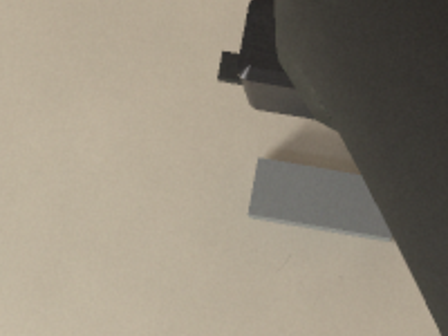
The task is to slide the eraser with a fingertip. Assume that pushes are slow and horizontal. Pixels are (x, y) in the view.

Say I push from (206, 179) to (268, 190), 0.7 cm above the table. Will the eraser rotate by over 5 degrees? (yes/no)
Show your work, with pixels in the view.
In the view, it goes mostly right.
The center of mass is at (325, 200).
The push's line passes through the center of mass.
Pushing right, through the center of mass, slides it with almost no turn.
Answer: no
